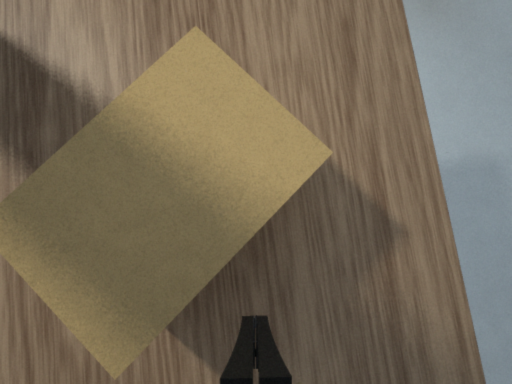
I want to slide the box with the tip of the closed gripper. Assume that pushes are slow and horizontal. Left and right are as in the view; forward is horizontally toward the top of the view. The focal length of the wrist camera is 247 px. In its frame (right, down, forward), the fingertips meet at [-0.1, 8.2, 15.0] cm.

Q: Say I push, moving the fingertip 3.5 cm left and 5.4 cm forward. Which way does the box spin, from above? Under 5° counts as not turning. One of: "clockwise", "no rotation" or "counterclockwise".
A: no rotation

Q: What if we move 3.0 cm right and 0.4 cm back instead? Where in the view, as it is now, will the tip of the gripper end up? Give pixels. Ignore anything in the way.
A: [304, 333]

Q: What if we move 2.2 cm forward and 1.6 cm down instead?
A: [255, 282]
